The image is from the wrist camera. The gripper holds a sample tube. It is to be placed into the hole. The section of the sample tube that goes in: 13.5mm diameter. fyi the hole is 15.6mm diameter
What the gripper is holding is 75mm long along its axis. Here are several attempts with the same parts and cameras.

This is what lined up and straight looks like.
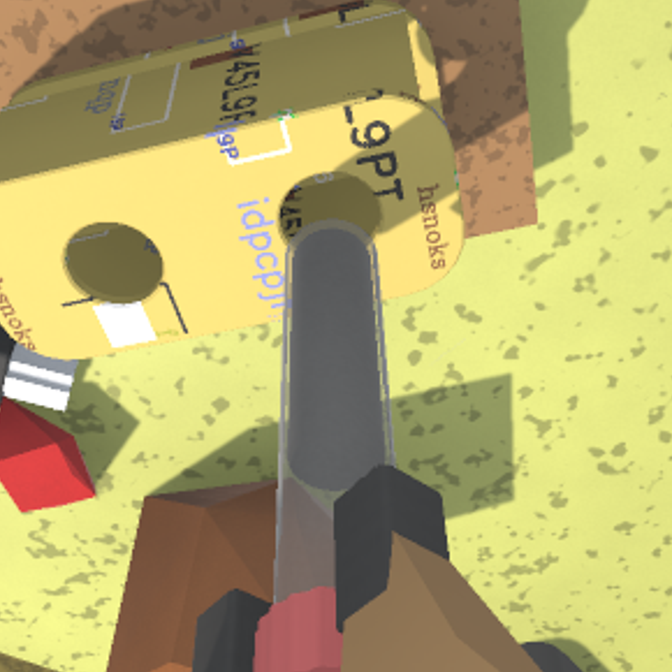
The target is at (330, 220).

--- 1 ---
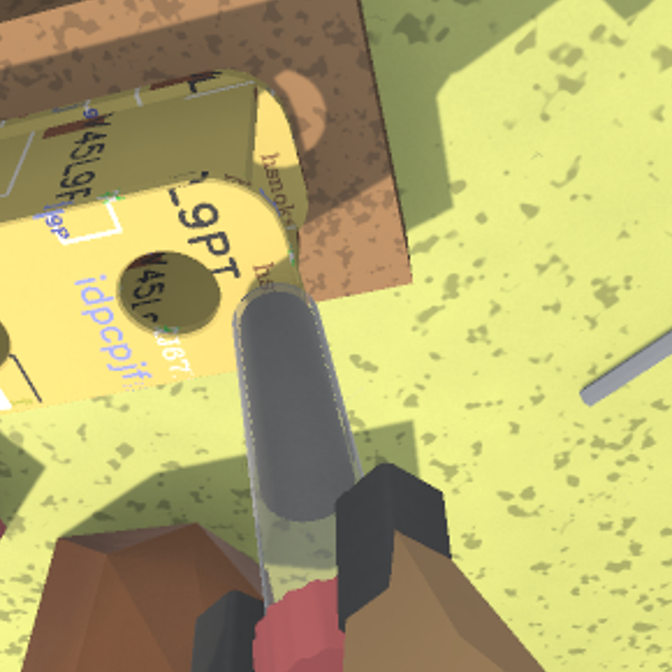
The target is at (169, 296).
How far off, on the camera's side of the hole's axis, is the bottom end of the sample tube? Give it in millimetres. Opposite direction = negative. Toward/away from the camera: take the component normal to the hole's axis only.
-0.4

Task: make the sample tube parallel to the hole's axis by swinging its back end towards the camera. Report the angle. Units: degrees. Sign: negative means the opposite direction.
-9.9

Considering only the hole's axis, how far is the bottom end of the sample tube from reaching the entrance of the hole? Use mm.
2.3 mm

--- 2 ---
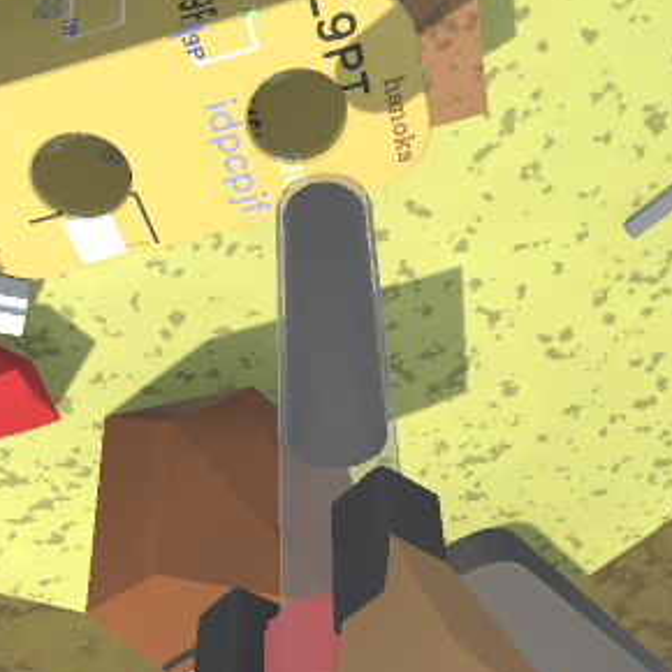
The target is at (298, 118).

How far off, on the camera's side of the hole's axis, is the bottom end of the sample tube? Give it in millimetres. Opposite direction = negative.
-1.2

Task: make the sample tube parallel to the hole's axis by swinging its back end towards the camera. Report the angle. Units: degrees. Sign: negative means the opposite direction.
+1.1

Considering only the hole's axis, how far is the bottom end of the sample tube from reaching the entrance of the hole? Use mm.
21.8 mm

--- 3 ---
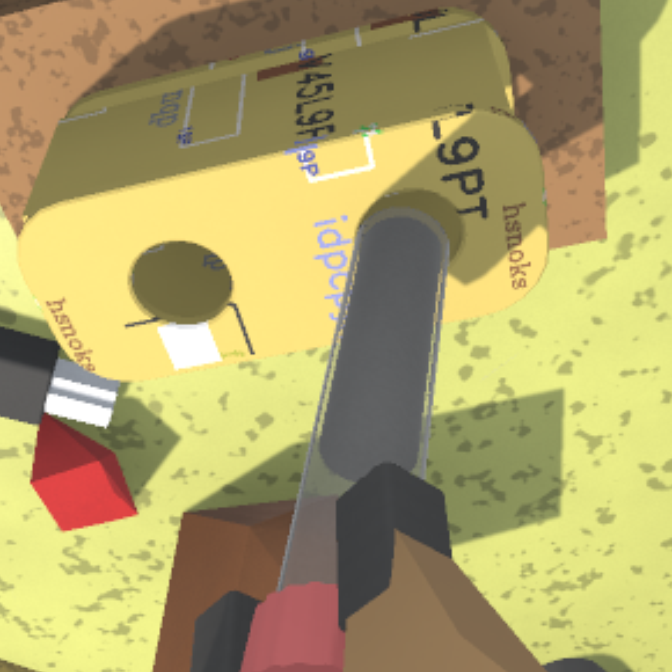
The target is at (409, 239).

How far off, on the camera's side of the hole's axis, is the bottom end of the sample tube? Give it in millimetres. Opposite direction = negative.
+1.7

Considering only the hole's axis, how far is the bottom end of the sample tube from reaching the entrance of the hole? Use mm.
3.6 mm

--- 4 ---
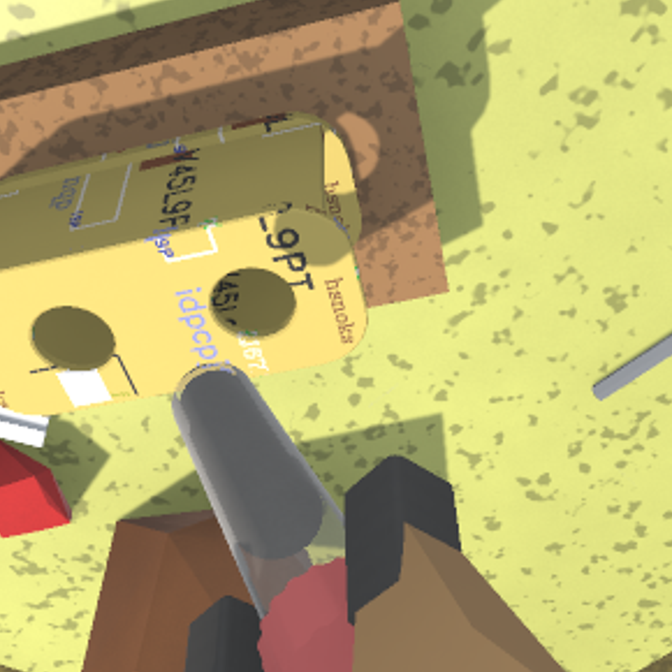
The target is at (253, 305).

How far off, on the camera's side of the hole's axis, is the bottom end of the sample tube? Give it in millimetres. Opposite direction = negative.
+2.3

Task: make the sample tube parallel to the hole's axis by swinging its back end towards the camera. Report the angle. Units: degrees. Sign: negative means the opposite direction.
-22.8

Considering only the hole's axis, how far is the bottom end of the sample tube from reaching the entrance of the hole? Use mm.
29.2 mm
